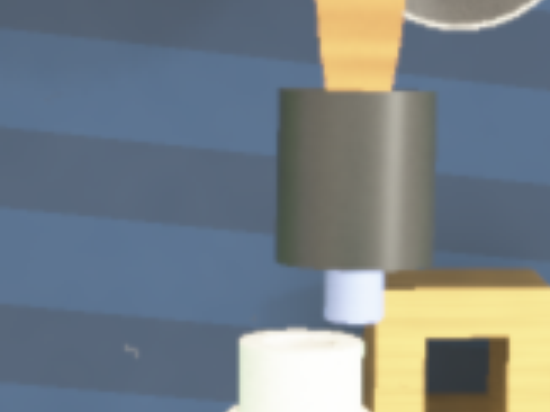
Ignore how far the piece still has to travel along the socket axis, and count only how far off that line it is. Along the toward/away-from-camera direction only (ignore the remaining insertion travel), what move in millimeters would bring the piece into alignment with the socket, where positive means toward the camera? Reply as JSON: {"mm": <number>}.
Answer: {"mm": 7.7}
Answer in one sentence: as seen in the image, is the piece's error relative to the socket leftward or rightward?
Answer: Its error is rightward.
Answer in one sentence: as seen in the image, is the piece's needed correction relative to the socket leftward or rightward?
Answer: Its needed correction is leftward.
